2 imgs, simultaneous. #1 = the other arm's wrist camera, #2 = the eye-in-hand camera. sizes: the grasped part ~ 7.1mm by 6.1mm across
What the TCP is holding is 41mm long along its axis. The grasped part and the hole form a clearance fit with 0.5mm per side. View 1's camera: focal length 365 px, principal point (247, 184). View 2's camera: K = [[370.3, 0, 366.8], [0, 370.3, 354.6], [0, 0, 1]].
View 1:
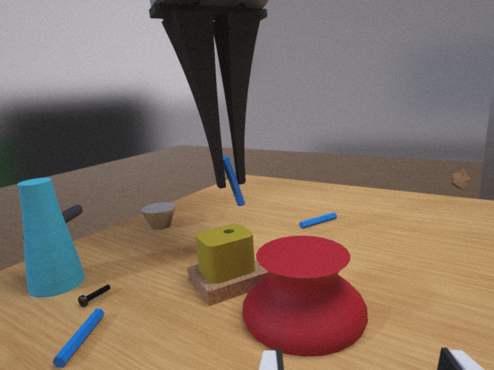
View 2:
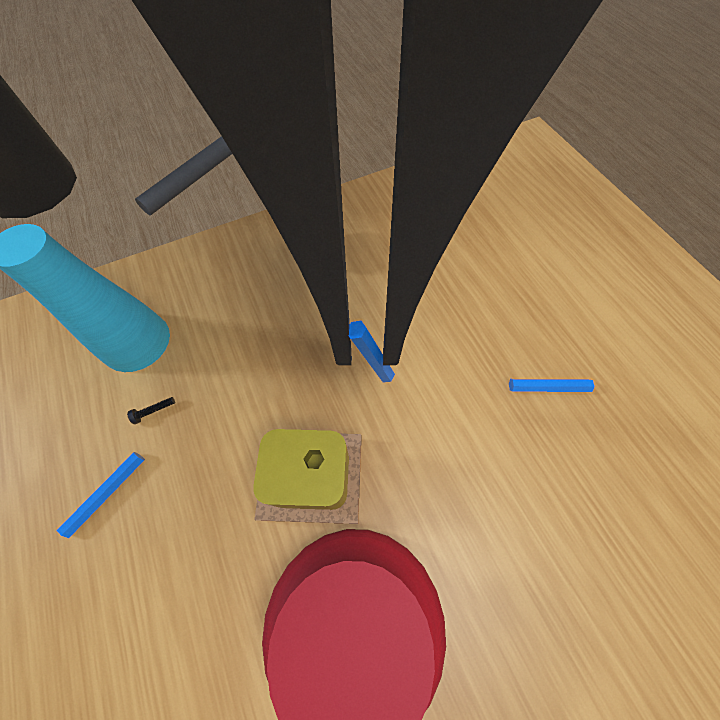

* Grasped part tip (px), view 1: (241, 204)
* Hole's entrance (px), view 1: (228, 231)
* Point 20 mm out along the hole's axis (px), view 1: (226, 203)
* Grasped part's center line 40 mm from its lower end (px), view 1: (225, 159)
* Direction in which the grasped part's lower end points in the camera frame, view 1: [0.30, 0.87, 0.40]
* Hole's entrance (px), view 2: (313, 459)
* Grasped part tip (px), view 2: (386, 375)
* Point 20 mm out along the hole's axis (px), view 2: (306, 449)
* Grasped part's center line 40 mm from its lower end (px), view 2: (357, 331)
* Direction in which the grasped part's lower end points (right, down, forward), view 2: [0.28, 0.40, 0.87]
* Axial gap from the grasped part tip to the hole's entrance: 4.6 mm
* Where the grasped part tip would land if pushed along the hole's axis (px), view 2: (386, 379)
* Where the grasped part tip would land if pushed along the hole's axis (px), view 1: (241, 209)
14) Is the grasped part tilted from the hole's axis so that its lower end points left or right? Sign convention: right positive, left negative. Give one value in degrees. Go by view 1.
14
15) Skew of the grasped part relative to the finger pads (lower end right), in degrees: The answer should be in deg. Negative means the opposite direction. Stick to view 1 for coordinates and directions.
17
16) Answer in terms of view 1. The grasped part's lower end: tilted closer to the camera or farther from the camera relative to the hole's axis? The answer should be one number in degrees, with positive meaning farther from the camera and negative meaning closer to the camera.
8
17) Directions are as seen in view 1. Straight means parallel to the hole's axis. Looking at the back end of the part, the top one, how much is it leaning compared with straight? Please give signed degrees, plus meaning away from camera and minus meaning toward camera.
-8°
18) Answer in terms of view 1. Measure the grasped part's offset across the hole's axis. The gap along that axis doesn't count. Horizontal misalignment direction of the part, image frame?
right
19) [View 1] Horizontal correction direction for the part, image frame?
left
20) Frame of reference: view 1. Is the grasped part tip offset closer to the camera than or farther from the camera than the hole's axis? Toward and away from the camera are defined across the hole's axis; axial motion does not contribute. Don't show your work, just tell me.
Farther
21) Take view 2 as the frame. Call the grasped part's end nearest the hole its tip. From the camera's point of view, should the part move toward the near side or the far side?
Toward the near side.
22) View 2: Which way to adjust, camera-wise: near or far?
Near.
